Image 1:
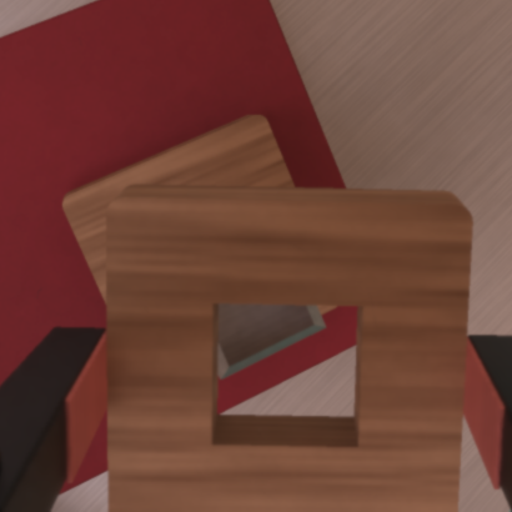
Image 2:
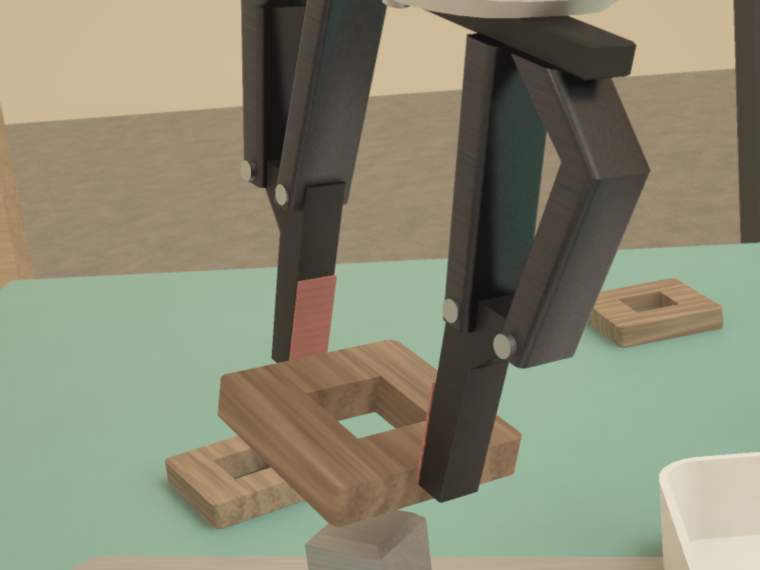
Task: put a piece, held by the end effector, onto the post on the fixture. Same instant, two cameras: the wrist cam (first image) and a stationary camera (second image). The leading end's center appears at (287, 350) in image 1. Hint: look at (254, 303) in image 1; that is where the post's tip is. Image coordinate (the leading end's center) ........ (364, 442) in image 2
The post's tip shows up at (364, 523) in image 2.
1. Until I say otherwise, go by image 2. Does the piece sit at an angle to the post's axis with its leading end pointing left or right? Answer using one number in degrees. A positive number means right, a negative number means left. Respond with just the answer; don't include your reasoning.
-13

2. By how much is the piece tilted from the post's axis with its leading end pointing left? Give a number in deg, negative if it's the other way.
13

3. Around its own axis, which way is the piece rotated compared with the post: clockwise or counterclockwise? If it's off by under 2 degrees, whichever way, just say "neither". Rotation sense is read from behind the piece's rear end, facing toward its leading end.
Clockwise

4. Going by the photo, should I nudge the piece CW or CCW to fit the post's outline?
Nudge it 23° CCW.

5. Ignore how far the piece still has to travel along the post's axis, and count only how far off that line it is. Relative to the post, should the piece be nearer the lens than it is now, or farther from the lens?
Nearer

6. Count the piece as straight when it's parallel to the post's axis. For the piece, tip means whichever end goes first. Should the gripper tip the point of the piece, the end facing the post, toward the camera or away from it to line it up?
Toward the camera

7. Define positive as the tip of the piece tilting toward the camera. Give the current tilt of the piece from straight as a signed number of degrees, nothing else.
-8

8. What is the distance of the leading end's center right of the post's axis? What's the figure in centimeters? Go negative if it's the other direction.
0.21

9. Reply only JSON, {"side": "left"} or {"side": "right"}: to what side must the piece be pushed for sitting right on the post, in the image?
{"side": "left"}
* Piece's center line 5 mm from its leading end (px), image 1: (286, 363)
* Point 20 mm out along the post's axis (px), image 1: (280, 331)
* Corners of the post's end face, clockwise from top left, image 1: (191, 280), (278, 240), (314, 324), (229, 366)
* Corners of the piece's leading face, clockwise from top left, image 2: (213, 412), (389, 372), (518, 473), (333, 530)
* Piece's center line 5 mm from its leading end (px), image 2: (367, 423)
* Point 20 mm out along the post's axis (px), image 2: (354, 440)
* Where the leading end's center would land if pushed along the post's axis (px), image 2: (373, 515)
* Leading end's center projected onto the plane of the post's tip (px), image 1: (262, 323)

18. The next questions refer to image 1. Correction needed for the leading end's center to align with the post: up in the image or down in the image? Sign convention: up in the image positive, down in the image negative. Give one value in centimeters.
0.34

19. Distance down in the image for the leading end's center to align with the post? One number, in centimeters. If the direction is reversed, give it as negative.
-0.34

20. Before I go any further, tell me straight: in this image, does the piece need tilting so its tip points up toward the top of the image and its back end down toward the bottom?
No
